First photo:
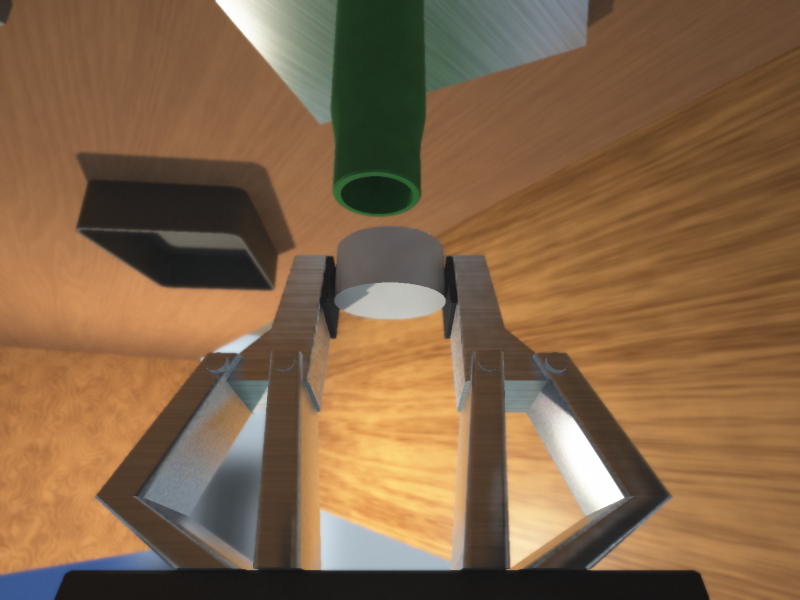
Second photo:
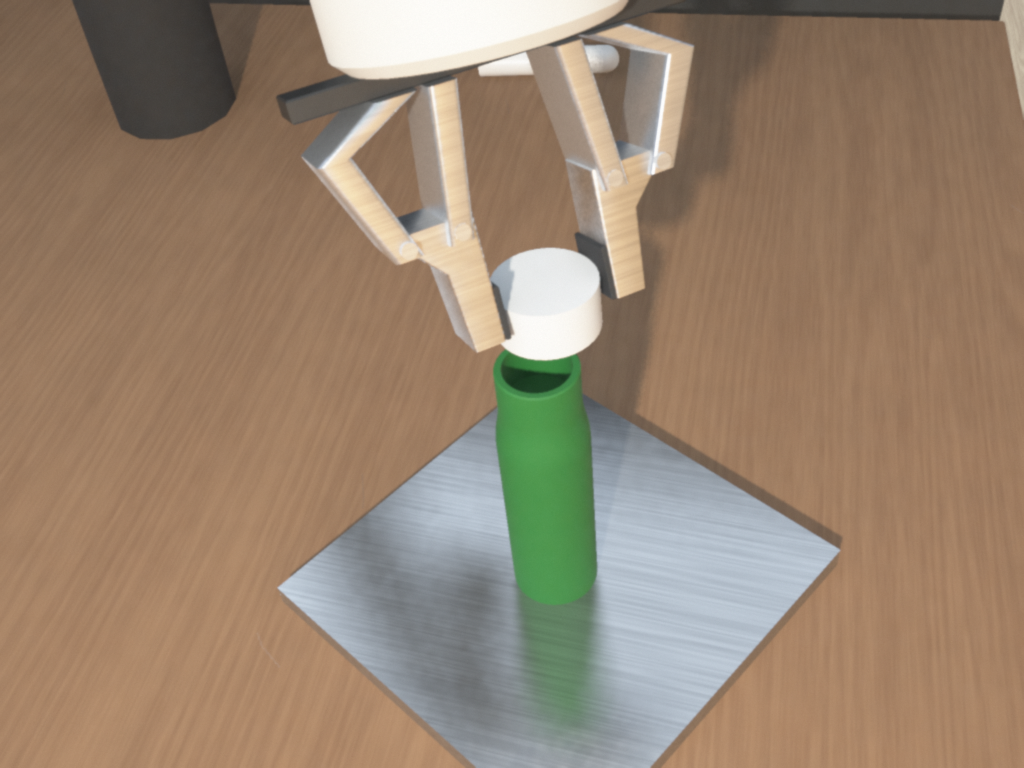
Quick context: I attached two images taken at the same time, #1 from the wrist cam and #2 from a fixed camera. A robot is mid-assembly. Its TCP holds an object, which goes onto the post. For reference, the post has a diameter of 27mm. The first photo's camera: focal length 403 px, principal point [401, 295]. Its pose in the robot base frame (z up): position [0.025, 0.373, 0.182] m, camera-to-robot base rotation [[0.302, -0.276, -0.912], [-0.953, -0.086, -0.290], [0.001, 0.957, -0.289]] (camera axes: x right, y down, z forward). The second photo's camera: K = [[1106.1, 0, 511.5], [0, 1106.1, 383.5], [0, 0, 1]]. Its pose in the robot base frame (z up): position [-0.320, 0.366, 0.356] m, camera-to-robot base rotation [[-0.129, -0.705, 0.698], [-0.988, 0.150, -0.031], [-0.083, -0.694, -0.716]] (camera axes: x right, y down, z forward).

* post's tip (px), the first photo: [377, 196]
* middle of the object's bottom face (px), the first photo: [390, 252]
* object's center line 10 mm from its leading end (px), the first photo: [390, 283]
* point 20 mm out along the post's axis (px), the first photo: [376, 257]
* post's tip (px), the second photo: [536, 367]
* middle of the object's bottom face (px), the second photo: [548, 324]
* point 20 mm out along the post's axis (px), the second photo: [532, 318]
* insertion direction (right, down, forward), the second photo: [0.08, 0.69, 0.72]
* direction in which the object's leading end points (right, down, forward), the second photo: [0.11, 0.73, 0.68]
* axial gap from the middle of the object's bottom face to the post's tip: 17.4 mm
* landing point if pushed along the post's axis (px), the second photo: [551, 366]
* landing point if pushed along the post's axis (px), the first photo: [390, 200]

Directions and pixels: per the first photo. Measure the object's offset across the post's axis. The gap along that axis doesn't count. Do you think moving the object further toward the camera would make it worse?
No

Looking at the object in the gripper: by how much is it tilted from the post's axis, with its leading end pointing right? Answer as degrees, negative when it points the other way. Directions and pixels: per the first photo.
0.0

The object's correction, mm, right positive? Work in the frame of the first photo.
-4.3 mm

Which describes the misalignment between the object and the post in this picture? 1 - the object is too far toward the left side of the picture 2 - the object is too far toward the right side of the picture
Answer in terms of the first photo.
2

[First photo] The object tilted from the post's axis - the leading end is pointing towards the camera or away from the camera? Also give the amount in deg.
3.3 deg away

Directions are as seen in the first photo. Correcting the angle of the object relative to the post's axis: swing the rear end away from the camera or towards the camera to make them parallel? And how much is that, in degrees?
3.3 deg away
